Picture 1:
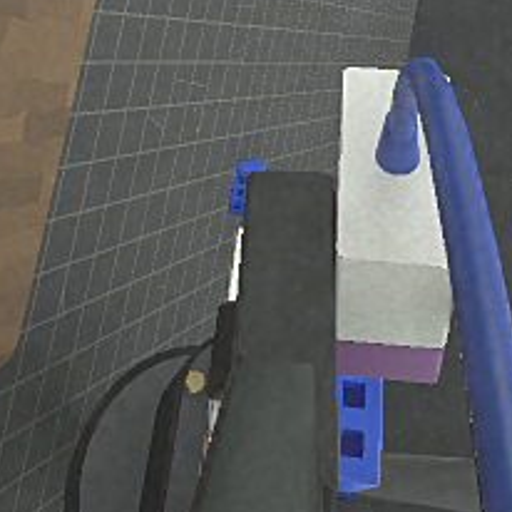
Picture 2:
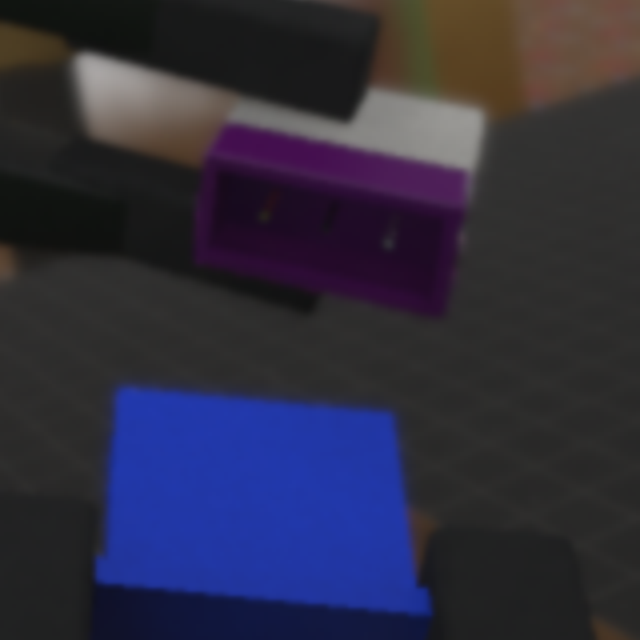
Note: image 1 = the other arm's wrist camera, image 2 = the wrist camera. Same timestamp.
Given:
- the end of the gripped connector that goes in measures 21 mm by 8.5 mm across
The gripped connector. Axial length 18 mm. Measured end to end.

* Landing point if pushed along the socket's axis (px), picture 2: (319, 257)
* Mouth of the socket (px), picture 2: (322, 236)

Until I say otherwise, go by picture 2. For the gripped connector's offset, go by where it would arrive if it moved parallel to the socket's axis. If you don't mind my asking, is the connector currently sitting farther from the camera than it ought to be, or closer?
farther

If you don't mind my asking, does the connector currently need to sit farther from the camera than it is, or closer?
closer
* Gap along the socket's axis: 31 mm
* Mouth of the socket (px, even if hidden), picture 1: (383, 277)
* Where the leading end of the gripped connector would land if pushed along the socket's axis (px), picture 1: (365, 276)

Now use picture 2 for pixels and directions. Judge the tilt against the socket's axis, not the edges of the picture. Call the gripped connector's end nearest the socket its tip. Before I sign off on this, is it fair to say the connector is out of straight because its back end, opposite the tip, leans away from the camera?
Yes
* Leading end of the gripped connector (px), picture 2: (248, 434)
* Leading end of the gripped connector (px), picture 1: (353, 394)
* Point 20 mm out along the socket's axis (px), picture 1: (373, 358)
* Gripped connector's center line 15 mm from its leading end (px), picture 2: (253, 604)

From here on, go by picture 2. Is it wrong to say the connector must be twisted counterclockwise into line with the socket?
No

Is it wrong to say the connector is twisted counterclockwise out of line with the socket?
Yes

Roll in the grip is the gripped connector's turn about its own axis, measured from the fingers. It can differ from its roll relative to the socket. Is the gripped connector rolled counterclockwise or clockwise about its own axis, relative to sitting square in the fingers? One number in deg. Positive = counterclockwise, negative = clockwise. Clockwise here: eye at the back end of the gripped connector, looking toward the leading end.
-1.7
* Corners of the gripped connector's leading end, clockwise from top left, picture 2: (118, 384), (392, 410), (374, 483), (110, 458)
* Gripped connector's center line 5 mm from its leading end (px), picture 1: (344, 399)
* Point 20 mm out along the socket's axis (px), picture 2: (279, 341)

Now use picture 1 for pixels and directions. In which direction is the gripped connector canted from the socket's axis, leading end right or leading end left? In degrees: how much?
Right, 15.0 degrees

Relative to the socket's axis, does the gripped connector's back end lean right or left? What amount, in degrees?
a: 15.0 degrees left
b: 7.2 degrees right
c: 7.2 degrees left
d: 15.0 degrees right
a

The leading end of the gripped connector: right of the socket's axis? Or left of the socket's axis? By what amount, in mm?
Left, 2 mm
